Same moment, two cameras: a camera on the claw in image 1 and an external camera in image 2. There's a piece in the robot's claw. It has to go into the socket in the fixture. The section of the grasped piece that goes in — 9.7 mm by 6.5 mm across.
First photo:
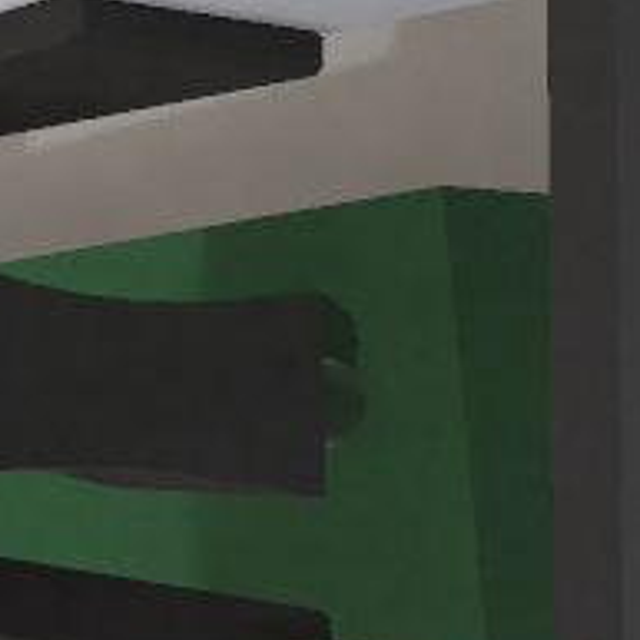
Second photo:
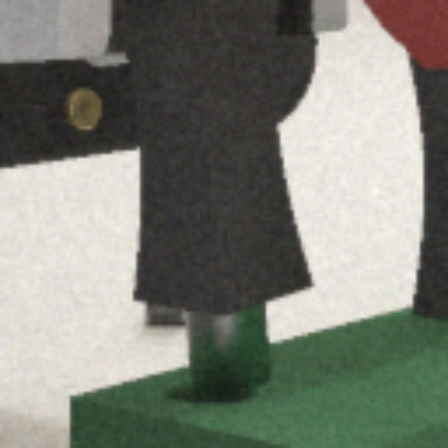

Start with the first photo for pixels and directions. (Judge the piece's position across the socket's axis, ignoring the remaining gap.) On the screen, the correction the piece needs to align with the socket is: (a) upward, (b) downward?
(a) upward

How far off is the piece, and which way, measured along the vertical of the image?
4.1 mm toward the bottom

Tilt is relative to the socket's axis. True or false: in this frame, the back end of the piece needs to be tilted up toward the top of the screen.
False

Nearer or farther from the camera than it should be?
nearer

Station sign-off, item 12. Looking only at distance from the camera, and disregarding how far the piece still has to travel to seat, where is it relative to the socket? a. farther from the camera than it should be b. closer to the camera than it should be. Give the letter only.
b
